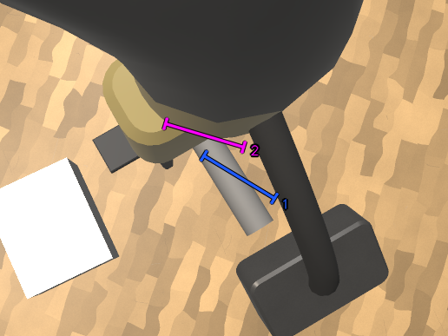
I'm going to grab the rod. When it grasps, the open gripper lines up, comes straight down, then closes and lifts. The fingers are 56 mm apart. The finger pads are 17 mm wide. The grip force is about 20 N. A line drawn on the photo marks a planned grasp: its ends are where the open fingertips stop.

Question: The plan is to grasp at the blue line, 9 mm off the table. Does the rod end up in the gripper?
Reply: No
